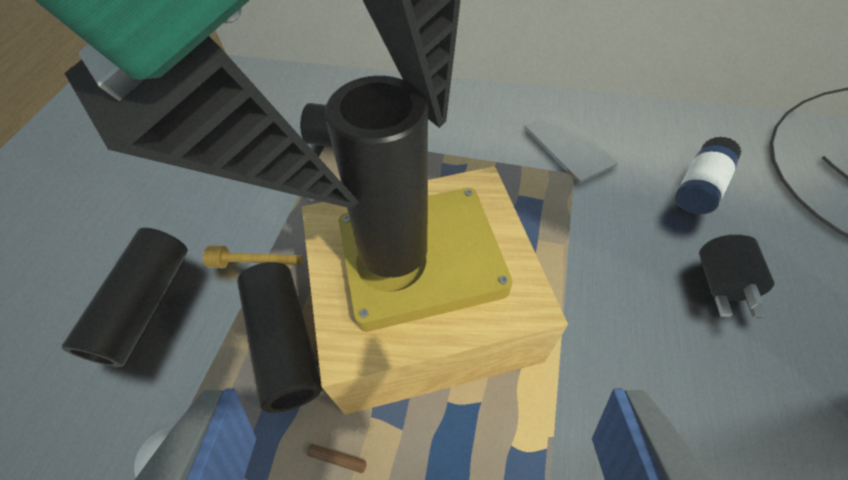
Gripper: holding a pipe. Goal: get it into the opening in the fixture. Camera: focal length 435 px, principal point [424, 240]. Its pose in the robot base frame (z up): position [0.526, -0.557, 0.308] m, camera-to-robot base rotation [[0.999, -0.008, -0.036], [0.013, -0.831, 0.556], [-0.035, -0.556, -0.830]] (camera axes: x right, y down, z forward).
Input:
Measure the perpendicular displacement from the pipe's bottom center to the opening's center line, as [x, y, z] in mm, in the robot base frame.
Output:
[-3.1, 4.0, 0.0]
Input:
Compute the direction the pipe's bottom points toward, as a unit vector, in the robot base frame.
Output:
[-0.03, -0.01, -1.00]
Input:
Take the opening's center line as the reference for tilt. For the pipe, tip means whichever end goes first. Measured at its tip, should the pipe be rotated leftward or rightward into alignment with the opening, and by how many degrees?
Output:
Rightward, 2°
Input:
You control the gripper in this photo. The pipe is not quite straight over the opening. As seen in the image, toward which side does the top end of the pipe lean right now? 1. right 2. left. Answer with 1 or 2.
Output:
1
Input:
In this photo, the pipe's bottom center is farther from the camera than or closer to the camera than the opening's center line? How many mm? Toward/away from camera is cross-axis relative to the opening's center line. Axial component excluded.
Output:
closer, 4.5 mm
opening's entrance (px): [391, 260]
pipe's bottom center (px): [392, 247]
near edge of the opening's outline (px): [396, 291]
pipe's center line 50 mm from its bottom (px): [385, 188]
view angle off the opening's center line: 32°
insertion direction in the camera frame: [0.03, 0.56, 0.83]
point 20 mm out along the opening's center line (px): [387, 242]
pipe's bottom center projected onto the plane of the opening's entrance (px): [396, 265]
